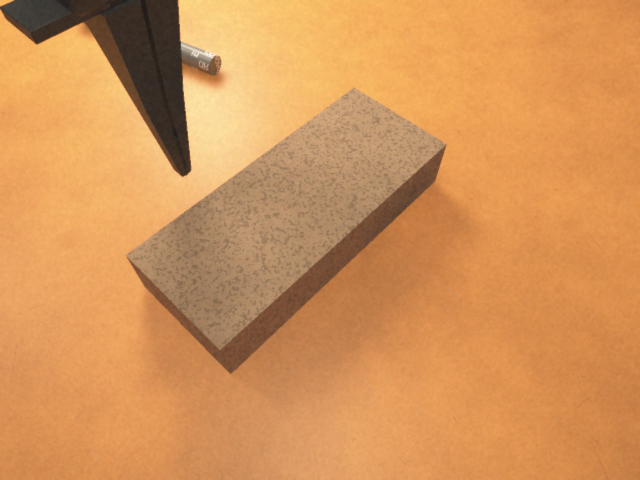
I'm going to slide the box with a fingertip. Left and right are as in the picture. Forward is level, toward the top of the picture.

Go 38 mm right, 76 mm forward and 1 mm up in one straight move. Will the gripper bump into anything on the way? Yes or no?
No
